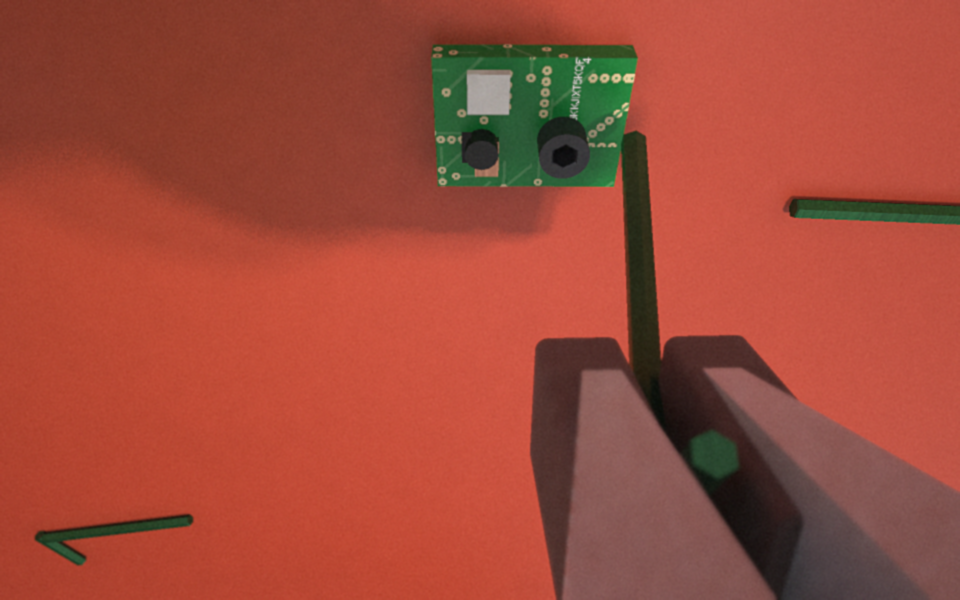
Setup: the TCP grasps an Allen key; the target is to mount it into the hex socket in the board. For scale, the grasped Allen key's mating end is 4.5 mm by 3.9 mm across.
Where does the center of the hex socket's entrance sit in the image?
[564, 157]
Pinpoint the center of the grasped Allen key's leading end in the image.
[633, 139]
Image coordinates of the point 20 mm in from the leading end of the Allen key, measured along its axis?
[637, 228]
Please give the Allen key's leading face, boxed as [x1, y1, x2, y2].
[621, 129, 645, 148]
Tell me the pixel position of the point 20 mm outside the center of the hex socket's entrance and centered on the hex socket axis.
[576, 226]
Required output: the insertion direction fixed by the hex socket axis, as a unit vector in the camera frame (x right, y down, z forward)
[0.00, -0.71, 0.70]
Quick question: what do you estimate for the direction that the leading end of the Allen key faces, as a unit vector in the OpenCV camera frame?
[0.10, -0.84, 0.54]
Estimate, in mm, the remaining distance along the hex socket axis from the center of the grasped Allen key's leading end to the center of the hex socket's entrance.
2.3 mm
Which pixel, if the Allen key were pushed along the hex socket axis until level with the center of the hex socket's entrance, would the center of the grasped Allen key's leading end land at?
[631, 132]
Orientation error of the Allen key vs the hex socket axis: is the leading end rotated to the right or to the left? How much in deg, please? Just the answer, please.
9° right
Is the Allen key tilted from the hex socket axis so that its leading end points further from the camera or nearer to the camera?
nearer
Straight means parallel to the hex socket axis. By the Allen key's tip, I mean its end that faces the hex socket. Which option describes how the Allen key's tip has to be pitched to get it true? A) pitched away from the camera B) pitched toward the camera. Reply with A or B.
A
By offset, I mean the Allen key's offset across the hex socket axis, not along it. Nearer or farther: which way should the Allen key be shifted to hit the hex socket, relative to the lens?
Farther
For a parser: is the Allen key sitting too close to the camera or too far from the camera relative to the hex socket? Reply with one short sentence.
It is too close to the camera.
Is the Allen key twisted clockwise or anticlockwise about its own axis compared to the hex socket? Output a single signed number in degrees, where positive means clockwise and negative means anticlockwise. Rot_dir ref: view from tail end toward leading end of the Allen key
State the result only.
+1
